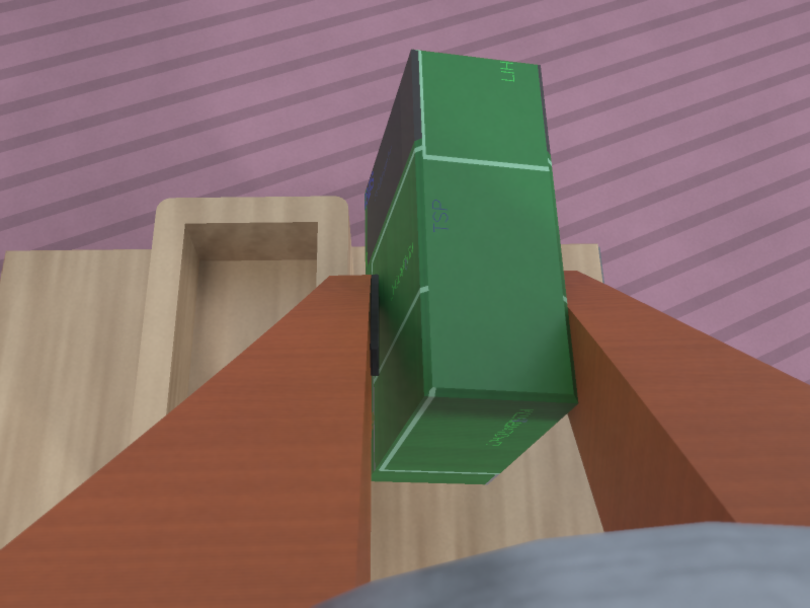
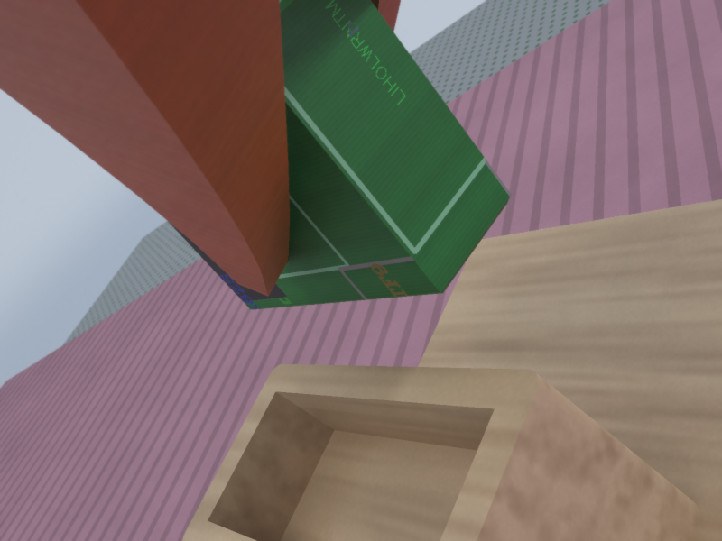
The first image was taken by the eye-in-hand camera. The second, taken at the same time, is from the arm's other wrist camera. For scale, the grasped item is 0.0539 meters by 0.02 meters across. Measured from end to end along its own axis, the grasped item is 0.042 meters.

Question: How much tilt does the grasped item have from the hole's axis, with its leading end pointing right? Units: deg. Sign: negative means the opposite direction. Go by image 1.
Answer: -11
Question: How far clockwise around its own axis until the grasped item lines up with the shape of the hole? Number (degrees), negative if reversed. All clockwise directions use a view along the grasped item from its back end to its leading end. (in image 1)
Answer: 1
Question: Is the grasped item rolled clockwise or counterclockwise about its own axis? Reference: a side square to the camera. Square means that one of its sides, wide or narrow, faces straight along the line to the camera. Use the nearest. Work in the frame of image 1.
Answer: counterclockwise
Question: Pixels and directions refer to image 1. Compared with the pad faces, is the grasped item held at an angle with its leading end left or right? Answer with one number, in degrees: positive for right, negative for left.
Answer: -11
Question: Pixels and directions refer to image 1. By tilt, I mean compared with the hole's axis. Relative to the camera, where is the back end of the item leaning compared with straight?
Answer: Toward the camera
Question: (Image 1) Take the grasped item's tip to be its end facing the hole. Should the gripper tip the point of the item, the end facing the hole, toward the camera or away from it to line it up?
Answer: Toward the camera
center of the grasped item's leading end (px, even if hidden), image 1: (421, 332)
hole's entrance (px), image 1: (242, 362)
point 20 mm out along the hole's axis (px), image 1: (225, 315)
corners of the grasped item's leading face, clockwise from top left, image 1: (368, 200), (463, 209), (480, 480), (371, 477)
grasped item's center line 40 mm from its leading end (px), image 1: (486, 216)
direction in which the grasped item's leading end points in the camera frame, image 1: [-0.21, 0.43, 0.88]
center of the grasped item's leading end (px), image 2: (367, 263)
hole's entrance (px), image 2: (328, 473)
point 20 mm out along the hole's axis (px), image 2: (228, 410)
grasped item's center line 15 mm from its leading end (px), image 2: (310, 195)
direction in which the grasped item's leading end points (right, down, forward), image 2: [0.60, 0.71, 0.36]
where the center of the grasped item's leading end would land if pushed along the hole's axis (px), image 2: (410, 297)
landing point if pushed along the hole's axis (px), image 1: (420, 356)
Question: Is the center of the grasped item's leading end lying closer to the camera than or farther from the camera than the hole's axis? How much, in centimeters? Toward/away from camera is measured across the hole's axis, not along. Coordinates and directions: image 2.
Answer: farther, 1.1 cm
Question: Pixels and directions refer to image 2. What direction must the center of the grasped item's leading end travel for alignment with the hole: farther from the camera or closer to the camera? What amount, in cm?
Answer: closer, 1.1 cm
